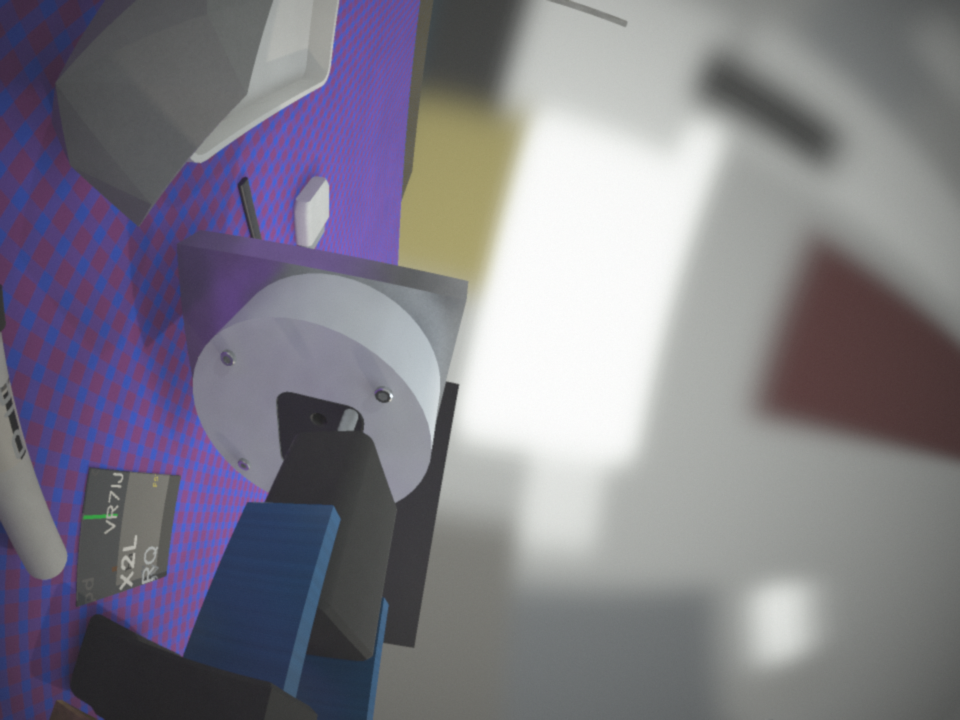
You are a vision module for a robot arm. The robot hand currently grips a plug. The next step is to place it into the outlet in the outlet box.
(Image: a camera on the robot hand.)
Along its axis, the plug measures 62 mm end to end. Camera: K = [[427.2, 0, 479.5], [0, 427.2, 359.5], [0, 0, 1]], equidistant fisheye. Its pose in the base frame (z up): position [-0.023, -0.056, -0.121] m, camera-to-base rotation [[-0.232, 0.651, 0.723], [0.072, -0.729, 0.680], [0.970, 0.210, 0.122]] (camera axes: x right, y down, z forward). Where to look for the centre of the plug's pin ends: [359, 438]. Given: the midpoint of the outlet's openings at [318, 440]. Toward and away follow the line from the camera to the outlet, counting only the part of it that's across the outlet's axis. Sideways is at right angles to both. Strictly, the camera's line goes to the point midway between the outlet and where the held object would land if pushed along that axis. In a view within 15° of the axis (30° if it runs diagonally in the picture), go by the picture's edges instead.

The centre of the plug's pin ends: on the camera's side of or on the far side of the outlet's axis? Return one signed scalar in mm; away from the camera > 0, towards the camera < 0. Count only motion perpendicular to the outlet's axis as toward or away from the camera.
-13

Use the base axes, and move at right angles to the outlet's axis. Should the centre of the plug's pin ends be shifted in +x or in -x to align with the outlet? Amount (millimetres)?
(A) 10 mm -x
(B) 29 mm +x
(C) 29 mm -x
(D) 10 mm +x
D

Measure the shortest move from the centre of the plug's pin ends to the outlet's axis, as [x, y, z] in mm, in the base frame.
[9.6, -2.5, -14.3]

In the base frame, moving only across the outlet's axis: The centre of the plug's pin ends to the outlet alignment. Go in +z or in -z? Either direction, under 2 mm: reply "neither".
-z

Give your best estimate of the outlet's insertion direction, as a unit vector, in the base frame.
[0.25, 0.97, 0.00]

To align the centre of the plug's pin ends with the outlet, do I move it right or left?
left

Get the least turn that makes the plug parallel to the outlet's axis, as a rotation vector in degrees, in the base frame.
[0, 0, 1]

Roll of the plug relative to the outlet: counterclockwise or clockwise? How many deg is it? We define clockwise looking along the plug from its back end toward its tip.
19° counterclockwise

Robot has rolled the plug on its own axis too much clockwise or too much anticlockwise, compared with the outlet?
anticlockwise

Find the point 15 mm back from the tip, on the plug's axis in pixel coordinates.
[348, 474]

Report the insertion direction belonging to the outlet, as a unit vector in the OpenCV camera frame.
[0.01, -0.54, 0.84]

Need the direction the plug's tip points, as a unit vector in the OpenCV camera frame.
[0.01, -0.53, 0.85]

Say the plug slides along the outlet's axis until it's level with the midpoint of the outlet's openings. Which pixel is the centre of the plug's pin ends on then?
[362, 429]

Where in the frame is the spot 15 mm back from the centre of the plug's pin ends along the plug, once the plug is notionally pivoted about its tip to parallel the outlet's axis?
[348, 475]

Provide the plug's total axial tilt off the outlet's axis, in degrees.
1
